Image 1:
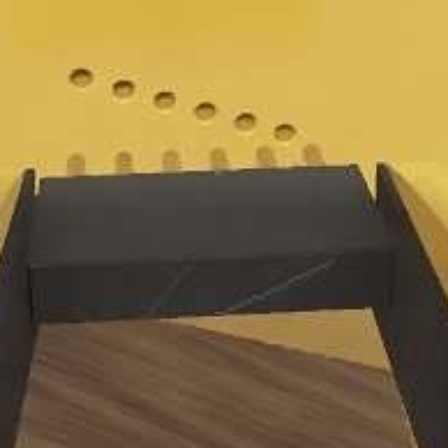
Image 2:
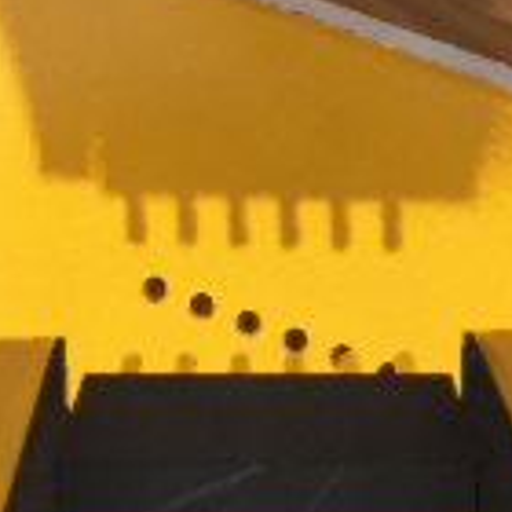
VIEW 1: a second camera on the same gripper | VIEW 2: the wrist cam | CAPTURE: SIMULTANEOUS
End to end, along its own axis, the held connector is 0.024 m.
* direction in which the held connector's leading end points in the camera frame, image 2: [0.03, -0.20, 0.98]
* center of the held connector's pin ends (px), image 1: (194, 157)
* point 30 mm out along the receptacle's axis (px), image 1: (215, 280)
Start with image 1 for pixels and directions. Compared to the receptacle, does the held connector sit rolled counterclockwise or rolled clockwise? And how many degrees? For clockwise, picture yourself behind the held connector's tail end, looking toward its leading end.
counterclockwise, 20°
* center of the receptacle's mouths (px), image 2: (271, 331)
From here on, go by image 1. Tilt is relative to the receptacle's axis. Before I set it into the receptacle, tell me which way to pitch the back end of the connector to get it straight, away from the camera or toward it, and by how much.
Away from the camera by 7°
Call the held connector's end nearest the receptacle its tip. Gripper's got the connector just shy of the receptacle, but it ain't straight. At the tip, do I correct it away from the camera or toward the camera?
Toward
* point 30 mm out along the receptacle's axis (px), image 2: (259, 442)
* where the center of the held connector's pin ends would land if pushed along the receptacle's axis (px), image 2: (271, 330)
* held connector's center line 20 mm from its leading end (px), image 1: (209, 259)
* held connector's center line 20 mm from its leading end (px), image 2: (266, 471)
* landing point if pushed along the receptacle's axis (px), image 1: (186, 108)
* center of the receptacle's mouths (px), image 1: (185, 107)
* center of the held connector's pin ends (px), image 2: (267, 361)
